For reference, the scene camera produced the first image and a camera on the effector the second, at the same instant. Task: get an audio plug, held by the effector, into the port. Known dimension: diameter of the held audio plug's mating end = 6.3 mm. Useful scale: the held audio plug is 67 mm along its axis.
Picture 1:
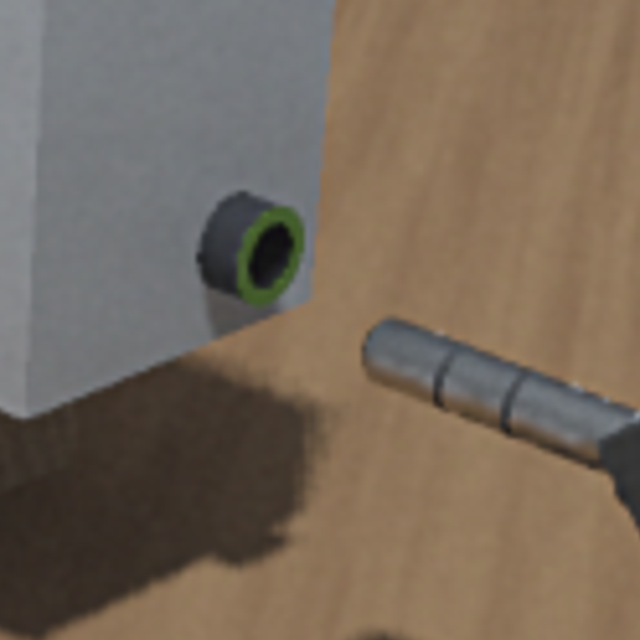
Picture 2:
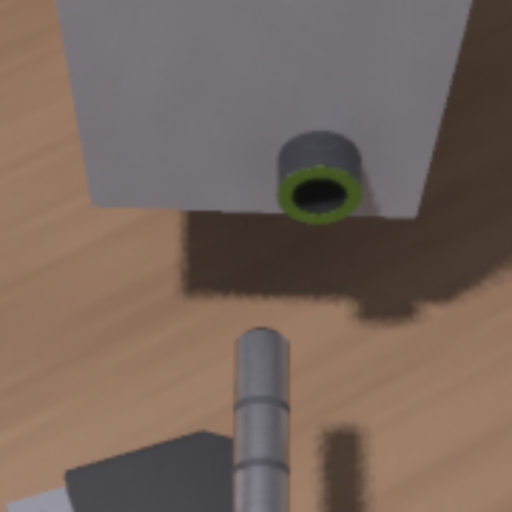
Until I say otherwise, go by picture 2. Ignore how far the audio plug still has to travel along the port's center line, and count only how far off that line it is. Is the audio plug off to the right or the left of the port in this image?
The left

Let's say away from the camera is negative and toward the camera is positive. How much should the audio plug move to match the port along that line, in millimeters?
+0.9 mm

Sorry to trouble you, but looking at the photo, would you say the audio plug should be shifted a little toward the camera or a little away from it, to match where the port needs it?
toward

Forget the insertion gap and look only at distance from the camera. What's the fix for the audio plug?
Move it toward the camera.
